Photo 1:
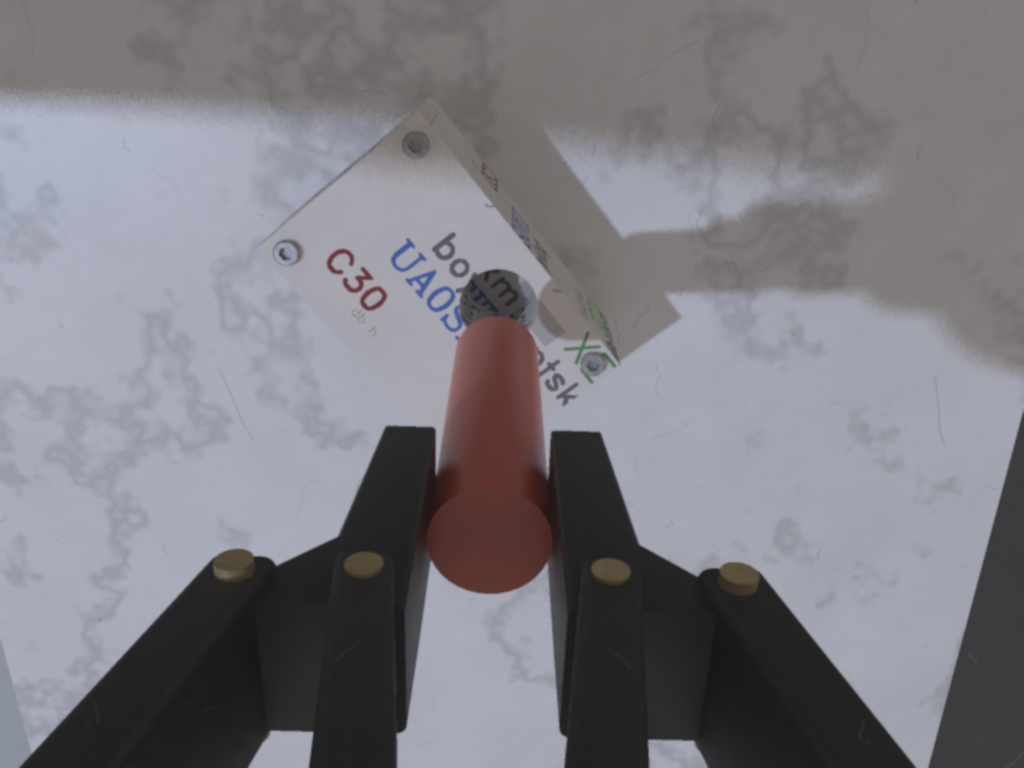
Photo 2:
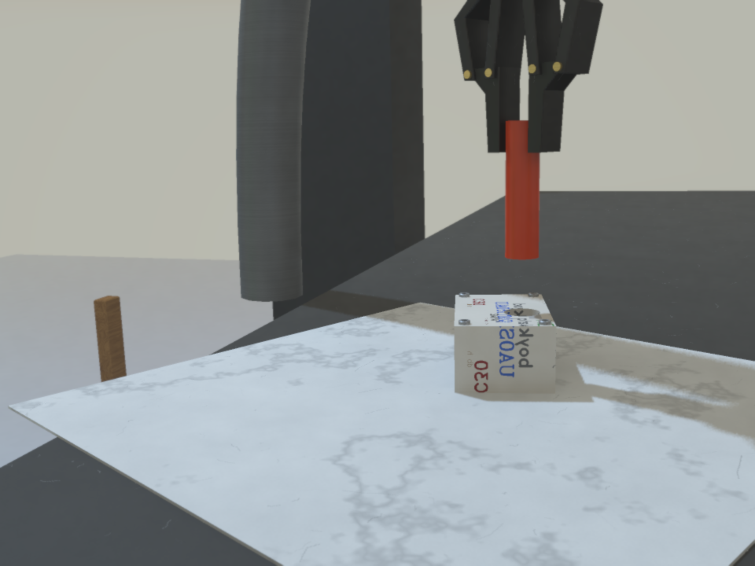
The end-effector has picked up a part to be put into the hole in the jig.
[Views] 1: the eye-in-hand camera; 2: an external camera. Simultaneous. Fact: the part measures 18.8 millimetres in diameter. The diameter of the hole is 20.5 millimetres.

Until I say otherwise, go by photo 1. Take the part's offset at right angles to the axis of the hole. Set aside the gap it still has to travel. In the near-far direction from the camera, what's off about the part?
It's too far from the camera.
